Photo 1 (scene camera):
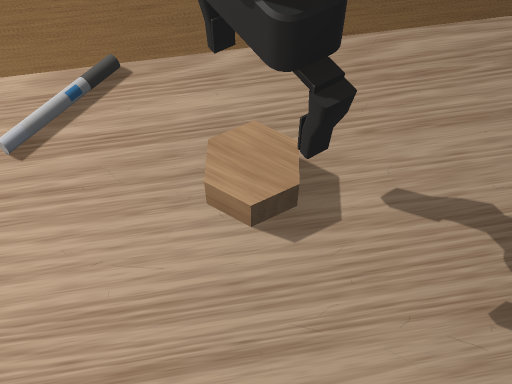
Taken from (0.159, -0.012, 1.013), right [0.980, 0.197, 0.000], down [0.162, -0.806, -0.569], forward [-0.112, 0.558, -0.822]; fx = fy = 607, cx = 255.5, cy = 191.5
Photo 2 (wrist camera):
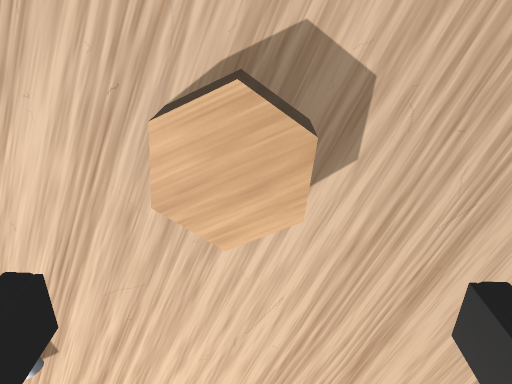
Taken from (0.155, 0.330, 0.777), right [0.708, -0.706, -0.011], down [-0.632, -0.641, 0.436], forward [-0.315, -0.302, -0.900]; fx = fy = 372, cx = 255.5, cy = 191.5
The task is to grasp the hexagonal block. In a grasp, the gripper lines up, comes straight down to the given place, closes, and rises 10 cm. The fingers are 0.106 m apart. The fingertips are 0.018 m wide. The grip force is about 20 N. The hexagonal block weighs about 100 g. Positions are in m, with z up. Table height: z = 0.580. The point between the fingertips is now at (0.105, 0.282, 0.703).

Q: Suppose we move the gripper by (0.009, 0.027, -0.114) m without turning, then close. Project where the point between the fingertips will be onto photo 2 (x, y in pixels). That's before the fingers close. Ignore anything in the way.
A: (232, 106)

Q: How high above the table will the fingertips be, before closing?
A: 0.009 m

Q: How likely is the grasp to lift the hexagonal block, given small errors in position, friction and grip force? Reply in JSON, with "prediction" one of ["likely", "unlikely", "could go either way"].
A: {"prediction": "could go either way"}

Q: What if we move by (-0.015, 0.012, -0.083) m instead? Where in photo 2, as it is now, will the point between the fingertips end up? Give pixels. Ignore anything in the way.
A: (215, 180)

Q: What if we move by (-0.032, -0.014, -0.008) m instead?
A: (213, 366)

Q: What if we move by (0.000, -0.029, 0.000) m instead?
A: (328, 361)

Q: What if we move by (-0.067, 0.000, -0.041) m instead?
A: (143, 321)
